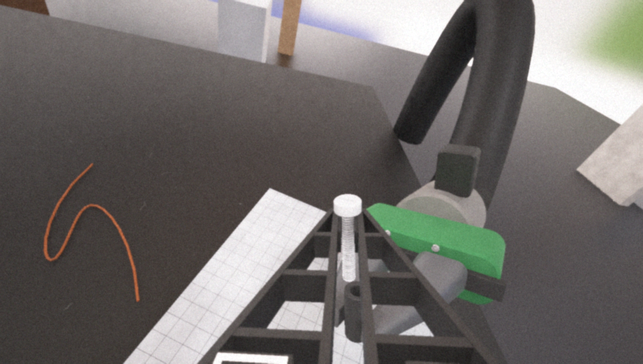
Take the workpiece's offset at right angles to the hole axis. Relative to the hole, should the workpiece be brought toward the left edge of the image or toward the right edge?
It should be brought toward the right edge.

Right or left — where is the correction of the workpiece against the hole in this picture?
Right

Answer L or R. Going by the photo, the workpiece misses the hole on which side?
L

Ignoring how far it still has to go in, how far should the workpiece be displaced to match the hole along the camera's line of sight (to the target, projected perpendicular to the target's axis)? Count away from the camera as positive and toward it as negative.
-1 mm

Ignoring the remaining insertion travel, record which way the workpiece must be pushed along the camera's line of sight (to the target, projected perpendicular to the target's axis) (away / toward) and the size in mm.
Toward, 1 mm
